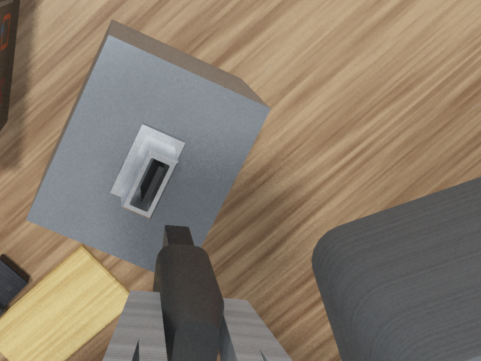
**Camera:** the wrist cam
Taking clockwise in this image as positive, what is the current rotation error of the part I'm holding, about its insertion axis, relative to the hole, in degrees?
-18°
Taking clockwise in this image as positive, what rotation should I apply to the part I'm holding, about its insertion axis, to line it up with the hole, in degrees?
+18°
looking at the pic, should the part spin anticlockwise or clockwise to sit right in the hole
clockwise
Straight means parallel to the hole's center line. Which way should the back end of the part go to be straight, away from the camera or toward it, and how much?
Away from the camera, 2 degrees.
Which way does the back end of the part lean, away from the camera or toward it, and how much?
Toward the camera, 2 degrees.
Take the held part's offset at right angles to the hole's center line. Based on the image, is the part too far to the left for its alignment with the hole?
No
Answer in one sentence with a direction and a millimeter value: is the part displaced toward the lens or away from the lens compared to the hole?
It is displaced 3.5 mm away from the lens.
